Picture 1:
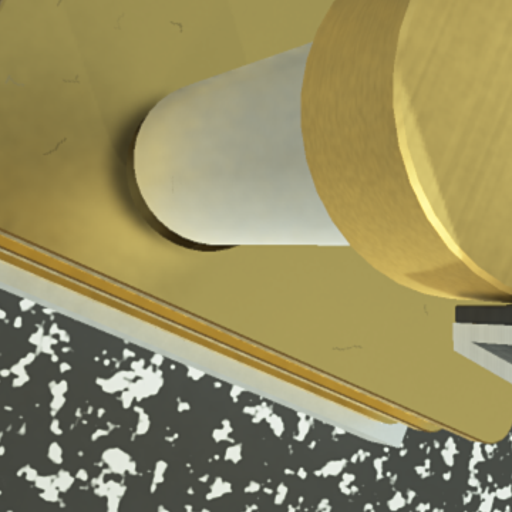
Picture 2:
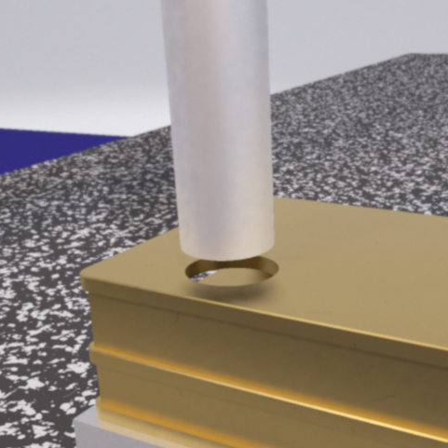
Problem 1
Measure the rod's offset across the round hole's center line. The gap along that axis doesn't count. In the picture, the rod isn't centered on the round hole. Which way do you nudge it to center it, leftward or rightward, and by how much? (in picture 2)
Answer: Rightward, 0.9 mm
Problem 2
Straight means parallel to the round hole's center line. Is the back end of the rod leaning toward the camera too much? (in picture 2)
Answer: Yes
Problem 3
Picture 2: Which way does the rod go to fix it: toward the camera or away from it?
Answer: Toward the camera, 0.9 mm.
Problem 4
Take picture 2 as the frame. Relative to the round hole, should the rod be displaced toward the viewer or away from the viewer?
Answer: Toward the viewer
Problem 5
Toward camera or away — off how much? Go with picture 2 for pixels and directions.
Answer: 0.9 mm away from the camera.
